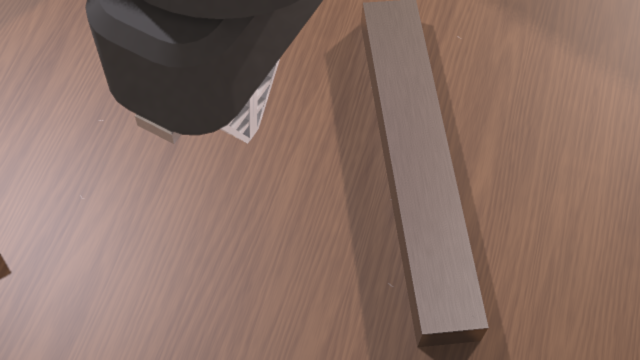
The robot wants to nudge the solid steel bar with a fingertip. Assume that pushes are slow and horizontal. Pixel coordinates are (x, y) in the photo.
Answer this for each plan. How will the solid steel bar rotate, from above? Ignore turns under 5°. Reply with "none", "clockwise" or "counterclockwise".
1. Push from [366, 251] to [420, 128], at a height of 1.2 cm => none
